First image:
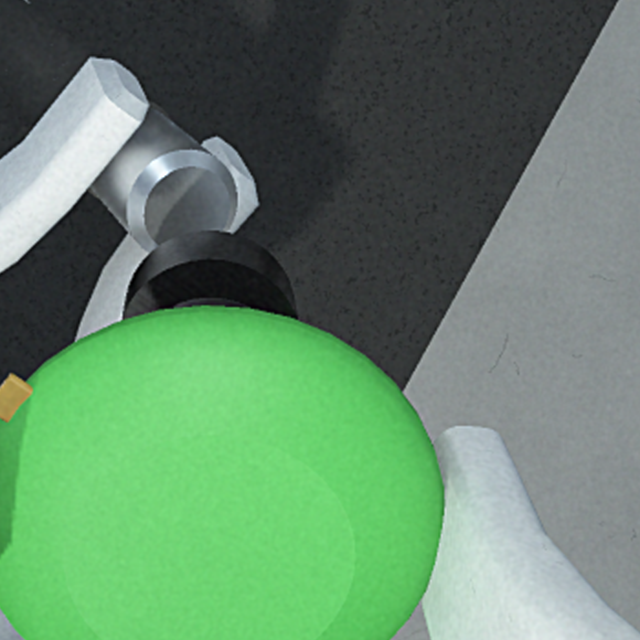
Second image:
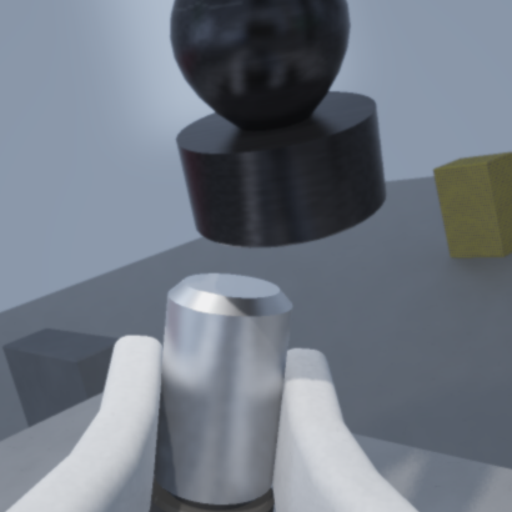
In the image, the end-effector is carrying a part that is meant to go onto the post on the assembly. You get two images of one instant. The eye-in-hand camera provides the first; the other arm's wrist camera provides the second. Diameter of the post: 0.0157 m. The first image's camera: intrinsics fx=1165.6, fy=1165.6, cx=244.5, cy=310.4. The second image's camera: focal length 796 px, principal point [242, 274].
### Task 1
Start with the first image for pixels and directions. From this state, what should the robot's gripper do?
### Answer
Tilt the part's tail end 20° right, pivoting on its leading end. Shift the part 1.1 mm right and 9.4 mm up in the image. Then push it straight on.

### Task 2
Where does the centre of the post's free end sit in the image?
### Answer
[187, 210]

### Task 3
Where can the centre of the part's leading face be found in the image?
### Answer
[210, 309]

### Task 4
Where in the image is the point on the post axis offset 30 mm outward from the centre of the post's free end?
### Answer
[277, 297]

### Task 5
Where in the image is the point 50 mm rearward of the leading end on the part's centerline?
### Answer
[209, 535]

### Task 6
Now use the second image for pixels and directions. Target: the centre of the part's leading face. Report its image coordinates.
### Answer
[289, 208]

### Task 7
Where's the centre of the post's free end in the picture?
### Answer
[231, 285]

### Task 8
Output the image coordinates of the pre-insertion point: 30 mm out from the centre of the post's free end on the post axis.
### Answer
[256, 36]

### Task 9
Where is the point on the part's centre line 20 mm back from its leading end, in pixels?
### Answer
[259, 27]

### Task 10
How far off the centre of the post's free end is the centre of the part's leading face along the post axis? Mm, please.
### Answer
11.3 mm

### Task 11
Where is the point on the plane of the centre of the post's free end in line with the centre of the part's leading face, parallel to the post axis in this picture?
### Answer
[278, 304]

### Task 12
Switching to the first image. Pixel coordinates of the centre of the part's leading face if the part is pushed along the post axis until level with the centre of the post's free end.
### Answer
[181, 277]

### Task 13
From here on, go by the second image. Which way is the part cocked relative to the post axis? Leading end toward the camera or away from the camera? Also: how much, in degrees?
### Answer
away, 14°

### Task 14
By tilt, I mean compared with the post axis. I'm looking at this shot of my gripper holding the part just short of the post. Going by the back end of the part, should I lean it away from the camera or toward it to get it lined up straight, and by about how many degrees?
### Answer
Away from the camera, 14°
